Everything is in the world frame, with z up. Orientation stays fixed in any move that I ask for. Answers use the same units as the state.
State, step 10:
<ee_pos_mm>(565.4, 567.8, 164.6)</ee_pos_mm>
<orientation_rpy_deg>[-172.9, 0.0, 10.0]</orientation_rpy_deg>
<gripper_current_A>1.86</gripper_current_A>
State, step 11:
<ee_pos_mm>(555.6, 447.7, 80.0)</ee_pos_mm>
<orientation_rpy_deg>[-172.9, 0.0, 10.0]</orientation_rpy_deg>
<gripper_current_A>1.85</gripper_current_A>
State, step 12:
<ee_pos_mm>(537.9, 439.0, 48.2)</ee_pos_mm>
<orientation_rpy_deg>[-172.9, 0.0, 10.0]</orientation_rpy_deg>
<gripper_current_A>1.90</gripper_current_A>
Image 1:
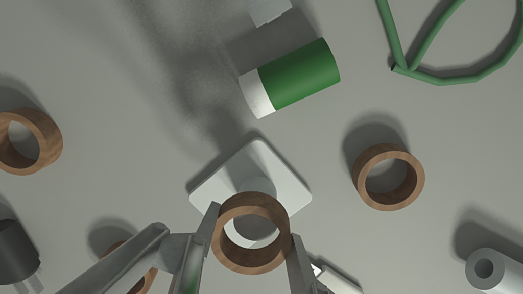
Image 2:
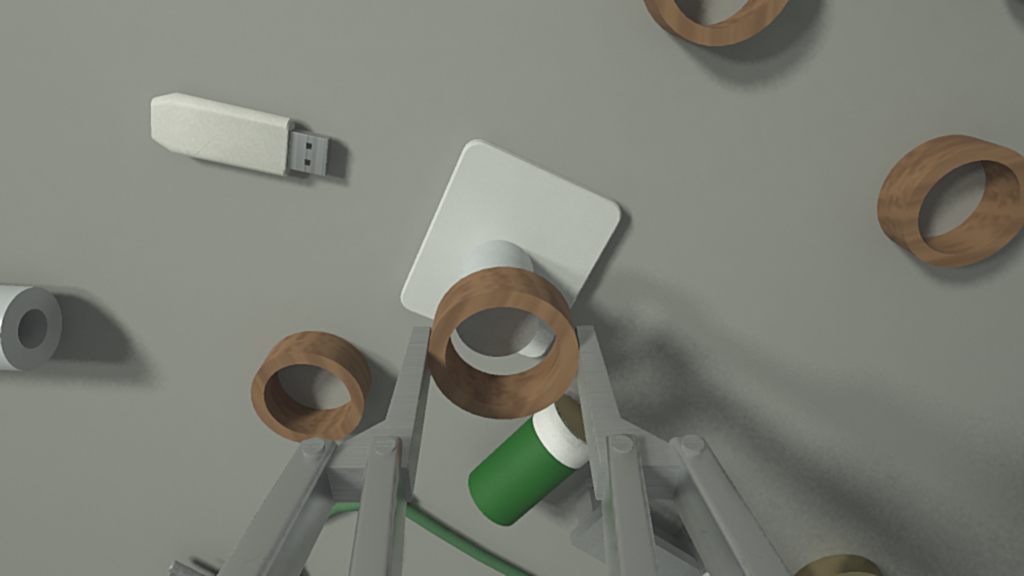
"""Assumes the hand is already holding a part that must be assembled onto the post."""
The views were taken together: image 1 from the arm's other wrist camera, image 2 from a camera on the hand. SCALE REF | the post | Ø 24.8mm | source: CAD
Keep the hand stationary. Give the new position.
(537.9, 439.0, 48.2)
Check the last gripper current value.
1.90 A
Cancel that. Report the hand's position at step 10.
(565.4, 567.8, 164.6)
